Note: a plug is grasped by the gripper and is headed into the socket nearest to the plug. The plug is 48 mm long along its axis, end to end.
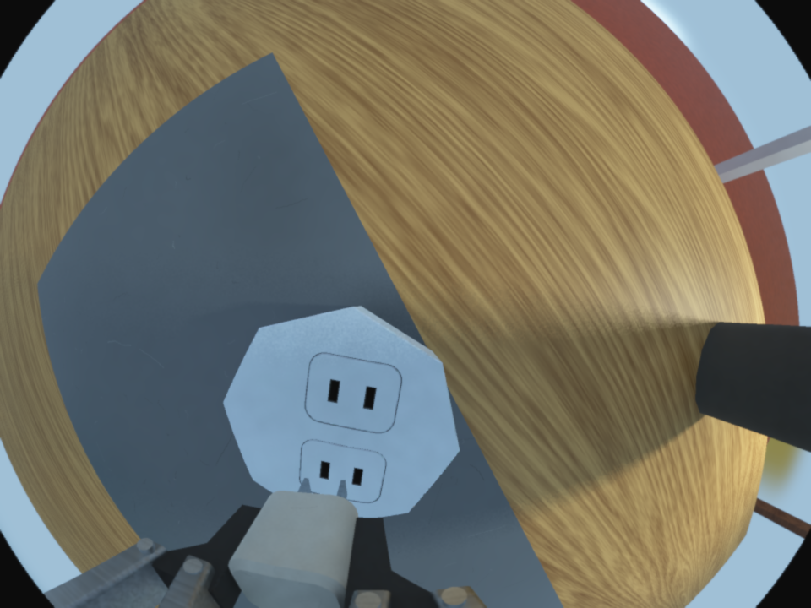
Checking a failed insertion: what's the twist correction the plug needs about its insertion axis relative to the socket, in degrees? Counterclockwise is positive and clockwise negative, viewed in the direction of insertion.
-12°
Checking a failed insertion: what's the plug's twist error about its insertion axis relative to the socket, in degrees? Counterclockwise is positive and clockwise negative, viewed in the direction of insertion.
12°
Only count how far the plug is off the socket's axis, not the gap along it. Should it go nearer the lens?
No
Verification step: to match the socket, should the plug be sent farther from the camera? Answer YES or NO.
YES
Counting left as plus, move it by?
-4 mm
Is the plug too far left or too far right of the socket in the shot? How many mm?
Left, 4 mm
